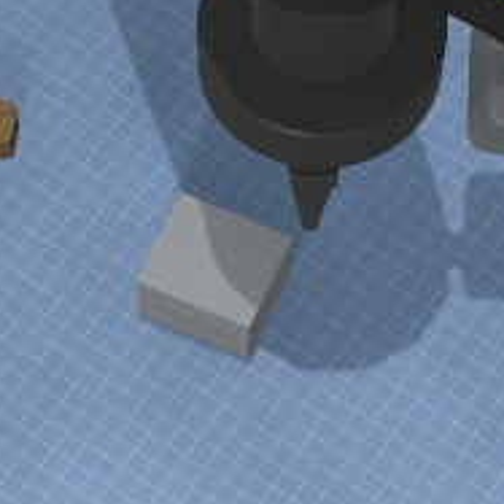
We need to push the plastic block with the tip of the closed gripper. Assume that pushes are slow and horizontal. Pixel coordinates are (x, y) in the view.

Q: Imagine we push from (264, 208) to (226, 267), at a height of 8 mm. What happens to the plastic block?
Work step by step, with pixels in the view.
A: In the view, it goes mostly down.
The center of mass is at (215, 276). Projected to the push's height, it's at (215, 285).
The push's line passes through the center of mass.
Pushing down, through the center of mass, slides it with almost no turn.
Answer: It slides along with almost no turn.
